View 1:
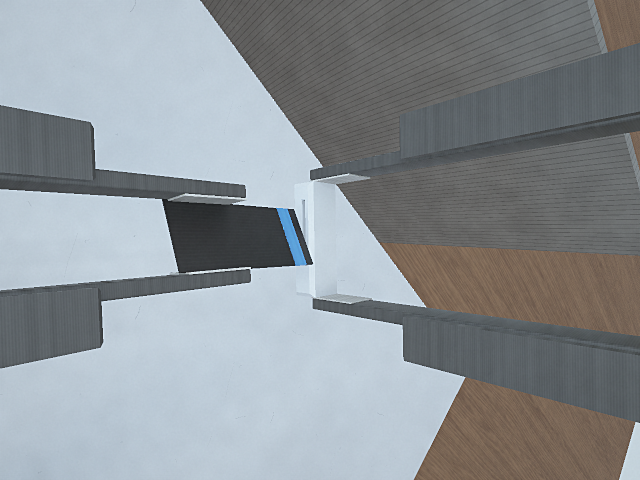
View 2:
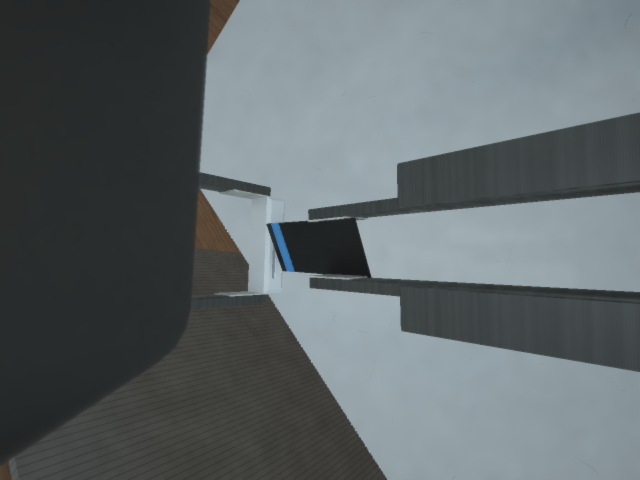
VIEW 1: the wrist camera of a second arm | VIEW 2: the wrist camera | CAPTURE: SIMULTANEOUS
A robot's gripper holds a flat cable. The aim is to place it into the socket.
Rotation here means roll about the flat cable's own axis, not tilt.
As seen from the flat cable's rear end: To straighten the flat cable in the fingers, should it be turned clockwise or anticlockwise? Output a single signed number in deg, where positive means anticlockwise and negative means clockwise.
-22.6

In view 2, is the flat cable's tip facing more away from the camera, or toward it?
Away

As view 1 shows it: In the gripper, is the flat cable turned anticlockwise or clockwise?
Anticlockwise

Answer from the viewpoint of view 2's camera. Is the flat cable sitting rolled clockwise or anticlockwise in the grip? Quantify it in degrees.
Anticlockwise, 22.6°
